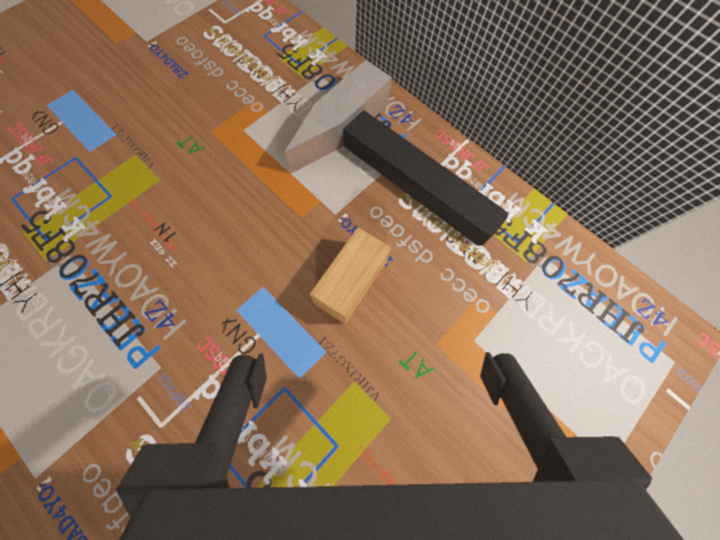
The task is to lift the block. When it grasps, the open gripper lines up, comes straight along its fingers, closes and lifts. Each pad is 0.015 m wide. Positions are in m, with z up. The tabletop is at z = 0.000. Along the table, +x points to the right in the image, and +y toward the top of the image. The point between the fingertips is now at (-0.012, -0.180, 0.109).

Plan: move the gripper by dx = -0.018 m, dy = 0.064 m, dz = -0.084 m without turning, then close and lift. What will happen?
It's held firmly, and lifts cleanly.

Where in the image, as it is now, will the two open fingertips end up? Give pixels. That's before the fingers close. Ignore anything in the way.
(274, 280) and (406, 281)

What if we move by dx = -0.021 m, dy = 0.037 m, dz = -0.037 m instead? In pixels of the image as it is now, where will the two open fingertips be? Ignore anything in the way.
(250, 302) and (417, 302)

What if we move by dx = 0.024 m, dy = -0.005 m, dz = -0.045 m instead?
(325, 378) and (494, 376)

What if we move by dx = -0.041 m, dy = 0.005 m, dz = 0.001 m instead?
(173, 354) and (393, 352)

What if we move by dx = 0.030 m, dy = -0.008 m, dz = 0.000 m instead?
(332, 383) and (549, 381)

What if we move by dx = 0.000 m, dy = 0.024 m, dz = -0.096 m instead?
(298, 336) and (429, 335)

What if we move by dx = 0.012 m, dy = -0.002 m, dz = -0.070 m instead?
(309, 373) and (459, 372)

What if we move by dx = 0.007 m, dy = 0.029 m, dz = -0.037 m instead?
(296, 316) and (463, 316)
